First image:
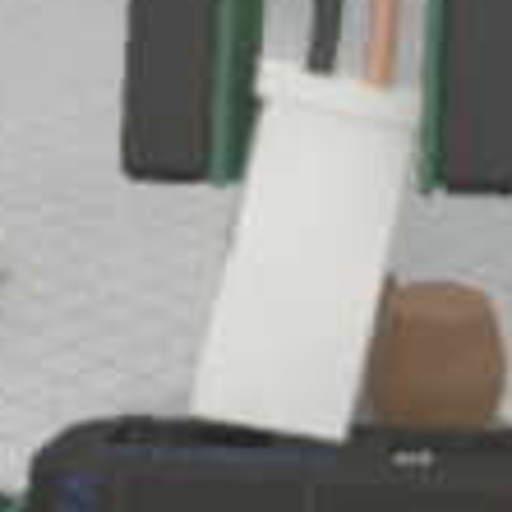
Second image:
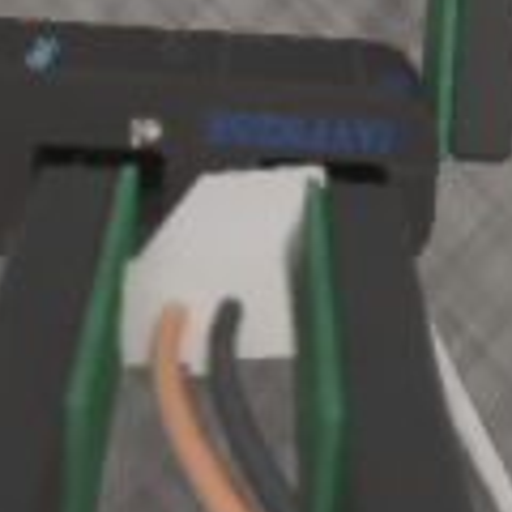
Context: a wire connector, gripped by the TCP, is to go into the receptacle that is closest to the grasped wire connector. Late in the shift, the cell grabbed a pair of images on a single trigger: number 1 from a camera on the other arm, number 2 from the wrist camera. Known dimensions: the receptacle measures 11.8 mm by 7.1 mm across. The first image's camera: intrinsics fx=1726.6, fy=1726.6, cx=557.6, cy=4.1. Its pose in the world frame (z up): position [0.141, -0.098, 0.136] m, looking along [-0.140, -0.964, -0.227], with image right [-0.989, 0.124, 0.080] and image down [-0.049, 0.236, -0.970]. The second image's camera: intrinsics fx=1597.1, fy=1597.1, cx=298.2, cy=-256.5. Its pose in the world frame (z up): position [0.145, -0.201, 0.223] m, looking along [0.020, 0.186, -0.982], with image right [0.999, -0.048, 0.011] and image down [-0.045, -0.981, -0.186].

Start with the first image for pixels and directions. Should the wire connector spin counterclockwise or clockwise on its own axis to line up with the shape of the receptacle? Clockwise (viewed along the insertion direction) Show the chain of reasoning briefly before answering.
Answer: Across its tip, its midline runs from [188, 404] to [342, 431]
Matched to the receptacle, that would run from [190, 400] to [341, 435]
So it's rolled about 12° counterclockwise
=> Clockwise
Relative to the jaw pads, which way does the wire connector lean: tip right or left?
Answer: Left
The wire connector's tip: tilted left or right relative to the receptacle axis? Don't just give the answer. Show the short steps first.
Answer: Tip at [266, 418]
20 mm back along its center line: [329, 153]
If it were straight, that would be at [279, 144]
The difference has a component of 49.0 px right
At about 13.73 px/mm, that's 49.0 / 13.73 = 3.6 mm
Its back end leans asin(3.6 / 20) = 10° that way, so its tip points left
=> Left
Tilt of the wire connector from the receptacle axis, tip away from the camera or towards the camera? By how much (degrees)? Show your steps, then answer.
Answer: If it were straight, the wire connector would be seen about 79° from end-on
It's seen about 74° from end-on
Its back end leans 79 - 74 = 5° towards the camera, so its tip points away from the camera
=> Away, 5°
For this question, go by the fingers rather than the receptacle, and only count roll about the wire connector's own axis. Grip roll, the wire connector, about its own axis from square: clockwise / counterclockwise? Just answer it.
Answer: Counterclockwise
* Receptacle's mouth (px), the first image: [196, 435]
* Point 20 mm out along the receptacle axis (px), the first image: [210, 160]
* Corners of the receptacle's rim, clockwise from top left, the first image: [103, 442], [125, 423], [284, 429], [271, 448]
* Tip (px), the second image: [265, 207]
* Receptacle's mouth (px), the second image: [320, 198]
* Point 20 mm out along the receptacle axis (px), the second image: [329, 296]
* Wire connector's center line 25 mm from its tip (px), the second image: [203, 309]
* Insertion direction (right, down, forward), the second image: [-0.02, -0.10, 1.00]
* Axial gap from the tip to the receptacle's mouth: 1.3 mm
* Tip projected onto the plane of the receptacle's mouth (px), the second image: [265, 201]
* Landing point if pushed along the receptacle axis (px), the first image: [265, 436]
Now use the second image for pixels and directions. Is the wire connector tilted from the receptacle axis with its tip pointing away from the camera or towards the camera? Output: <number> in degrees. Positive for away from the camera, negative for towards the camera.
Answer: +5
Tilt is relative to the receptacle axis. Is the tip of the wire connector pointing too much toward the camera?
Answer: No
